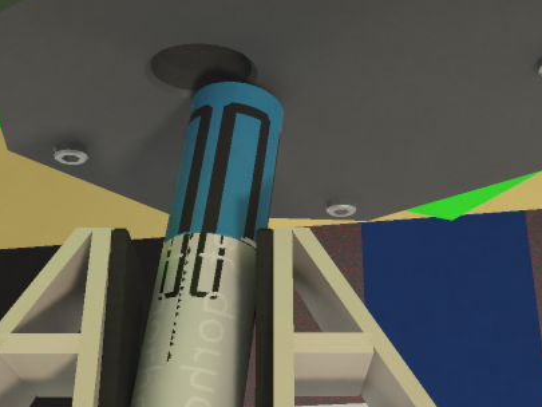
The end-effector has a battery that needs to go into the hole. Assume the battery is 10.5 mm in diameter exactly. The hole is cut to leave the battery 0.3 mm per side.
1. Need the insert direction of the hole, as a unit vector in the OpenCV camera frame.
[0.00, -0.87, 0.49]
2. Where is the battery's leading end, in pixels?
(238, 106)
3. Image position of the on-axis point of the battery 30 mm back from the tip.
(195, 357)
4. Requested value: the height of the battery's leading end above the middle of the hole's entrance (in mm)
1.0 mm
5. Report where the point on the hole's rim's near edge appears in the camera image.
(200, 46)
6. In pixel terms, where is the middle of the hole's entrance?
(201, 72)
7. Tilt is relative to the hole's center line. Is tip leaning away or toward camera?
away
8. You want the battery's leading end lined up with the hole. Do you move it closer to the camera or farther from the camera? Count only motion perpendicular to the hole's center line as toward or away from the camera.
closer
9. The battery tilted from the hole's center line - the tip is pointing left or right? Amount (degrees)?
right, 7.3°
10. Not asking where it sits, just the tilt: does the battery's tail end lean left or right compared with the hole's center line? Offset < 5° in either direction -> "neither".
left
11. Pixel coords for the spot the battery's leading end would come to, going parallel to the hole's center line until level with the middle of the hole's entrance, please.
(238, 98)
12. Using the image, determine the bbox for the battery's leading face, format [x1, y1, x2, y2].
[194, 79, 281, 131]
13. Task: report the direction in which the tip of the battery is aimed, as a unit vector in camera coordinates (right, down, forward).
[0.12, -0.80, 0.59]
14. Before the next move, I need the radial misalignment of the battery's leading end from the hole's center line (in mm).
7.3 mm
